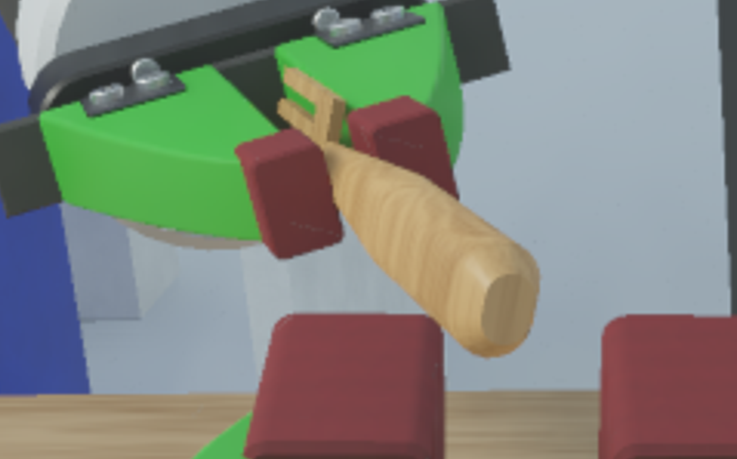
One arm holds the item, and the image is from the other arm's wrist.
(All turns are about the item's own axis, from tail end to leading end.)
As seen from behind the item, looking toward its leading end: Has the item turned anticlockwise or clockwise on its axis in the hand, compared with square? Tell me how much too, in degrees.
25 deg anticlockwise
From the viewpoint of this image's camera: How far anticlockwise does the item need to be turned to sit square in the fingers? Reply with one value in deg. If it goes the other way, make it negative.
25
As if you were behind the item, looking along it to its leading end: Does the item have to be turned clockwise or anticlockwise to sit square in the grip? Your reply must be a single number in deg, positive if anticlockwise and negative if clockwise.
-25
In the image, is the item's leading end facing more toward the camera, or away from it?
Toward
